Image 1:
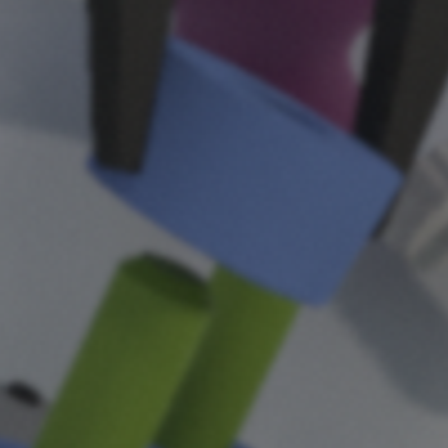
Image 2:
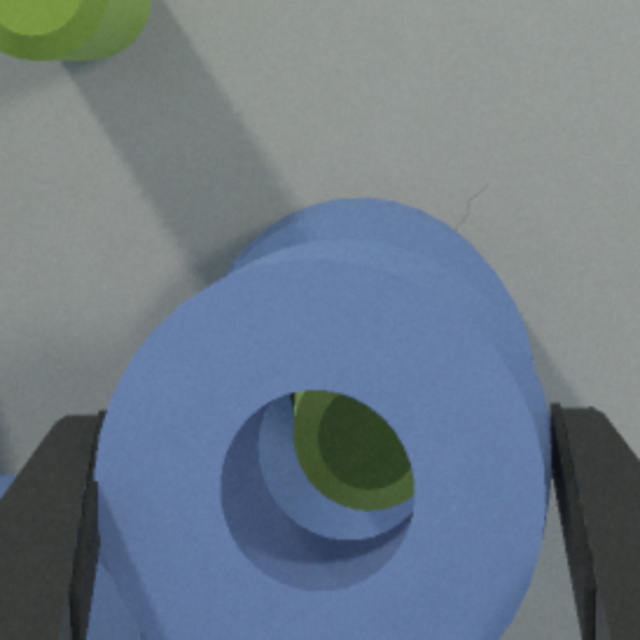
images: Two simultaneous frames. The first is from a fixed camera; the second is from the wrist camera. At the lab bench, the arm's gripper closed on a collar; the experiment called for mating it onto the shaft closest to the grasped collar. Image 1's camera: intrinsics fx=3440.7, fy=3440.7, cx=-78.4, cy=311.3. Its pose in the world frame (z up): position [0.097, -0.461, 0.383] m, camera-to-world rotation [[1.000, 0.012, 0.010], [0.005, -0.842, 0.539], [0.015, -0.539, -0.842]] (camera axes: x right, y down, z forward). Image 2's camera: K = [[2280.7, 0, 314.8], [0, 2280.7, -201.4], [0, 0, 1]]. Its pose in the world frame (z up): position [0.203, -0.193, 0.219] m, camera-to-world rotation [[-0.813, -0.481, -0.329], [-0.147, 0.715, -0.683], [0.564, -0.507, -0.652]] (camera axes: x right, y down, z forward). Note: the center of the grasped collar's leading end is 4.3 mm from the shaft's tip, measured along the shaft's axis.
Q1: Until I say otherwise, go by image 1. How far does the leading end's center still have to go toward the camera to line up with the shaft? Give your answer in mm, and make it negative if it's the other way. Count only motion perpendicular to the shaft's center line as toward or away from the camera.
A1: 1.1
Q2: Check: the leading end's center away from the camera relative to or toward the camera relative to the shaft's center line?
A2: Away
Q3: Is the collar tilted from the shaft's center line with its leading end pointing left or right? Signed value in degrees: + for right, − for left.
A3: -6
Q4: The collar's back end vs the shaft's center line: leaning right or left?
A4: Right
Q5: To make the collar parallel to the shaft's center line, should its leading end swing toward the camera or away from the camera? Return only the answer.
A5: Away
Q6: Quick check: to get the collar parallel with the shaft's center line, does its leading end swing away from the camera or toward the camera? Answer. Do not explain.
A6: Away
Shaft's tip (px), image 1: (174, 268)
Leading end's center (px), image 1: (204, 234)
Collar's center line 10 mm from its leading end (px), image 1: (255, 148)
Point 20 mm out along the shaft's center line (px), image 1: (258, 90)
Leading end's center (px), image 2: (346, 448)
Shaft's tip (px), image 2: (369, 437)
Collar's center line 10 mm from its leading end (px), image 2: (327, 475)
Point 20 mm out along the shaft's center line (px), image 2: (375, 491)
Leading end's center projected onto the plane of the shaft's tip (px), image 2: (345, 438)
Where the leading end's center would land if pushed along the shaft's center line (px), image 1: (186, 271)
